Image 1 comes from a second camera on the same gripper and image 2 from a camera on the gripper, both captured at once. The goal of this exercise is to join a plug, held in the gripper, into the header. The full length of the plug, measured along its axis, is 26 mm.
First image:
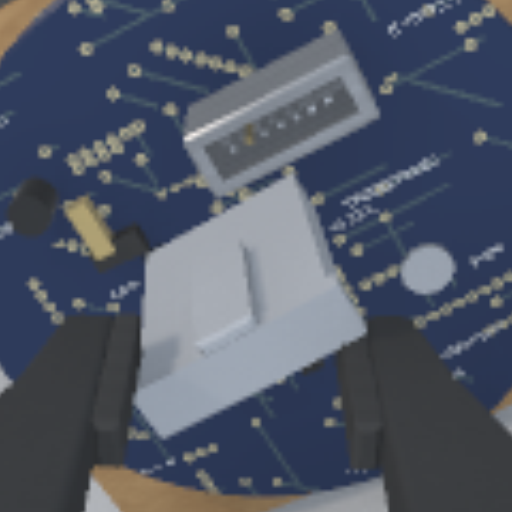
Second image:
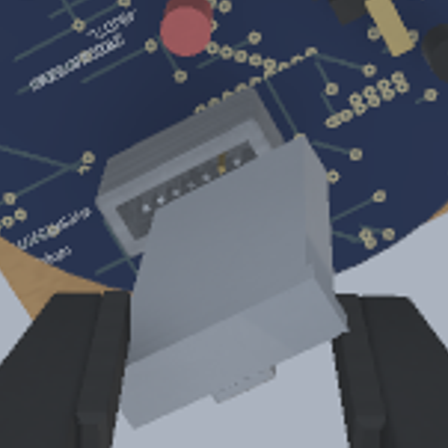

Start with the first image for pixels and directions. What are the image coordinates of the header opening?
[281, 129]
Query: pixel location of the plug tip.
[230, 230]
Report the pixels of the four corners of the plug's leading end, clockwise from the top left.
[146, 253], [292, 171], [314, 206], [170, 287]
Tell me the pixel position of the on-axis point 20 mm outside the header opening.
[289, 204]
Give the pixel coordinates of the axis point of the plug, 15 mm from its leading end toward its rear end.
[238, 299]
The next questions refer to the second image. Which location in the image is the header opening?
[190, 191]
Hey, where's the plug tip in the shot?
[240, 189]
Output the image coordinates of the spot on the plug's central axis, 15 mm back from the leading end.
[230, 272]
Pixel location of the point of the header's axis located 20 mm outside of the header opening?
[182, 284]
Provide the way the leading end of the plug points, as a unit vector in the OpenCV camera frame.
[0.09, -0.25, 0.96]
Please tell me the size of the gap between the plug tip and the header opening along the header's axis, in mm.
13 mm
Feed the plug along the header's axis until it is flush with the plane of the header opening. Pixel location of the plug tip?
[239, 139]
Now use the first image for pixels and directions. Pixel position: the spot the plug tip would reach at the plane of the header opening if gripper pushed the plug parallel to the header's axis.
[231, 181]
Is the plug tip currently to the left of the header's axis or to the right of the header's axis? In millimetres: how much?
Left, 6 mm
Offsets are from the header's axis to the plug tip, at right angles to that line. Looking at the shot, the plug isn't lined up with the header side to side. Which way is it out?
Left
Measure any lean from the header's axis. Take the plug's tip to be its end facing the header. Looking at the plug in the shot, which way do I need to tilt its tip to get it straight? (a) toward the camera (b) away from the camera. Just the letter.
a
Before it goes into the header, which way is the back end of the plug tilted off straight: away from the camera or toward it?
The back end is tilted 2° toward the camera.
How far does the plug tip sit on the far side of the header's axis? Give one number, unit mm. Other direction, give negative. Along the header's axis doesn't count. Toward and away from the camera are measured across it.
6
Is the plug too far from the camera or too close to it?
Too far from the camera, by 6 mm.
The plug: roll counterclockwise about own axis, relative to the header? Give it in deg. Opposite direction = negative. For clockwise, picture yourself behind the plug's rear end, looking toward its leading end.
2
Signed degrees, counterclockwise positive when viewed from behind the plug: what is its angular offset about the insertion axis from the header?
+2
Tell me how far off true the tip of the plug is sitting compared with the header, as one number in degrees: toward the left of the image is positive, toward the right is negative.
4°
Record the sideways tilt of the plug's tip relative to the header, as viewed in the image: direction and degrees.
Left, 4°
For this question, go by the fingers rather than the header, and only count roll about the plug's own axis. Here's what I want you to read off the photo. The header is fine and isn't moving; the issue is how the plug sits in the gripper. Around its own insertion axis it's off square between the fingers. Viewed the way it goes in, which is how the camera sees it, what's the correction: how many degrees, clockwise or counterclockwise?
31 degrees clockwise
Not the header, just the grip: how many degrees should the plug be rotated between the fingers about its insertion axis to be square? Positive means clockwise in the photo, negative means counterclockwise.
31°
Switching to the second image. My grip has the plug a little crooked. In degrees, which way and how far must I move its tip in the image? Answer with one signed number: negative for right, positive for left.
3°
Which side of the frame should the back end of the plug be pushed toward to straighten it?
Right
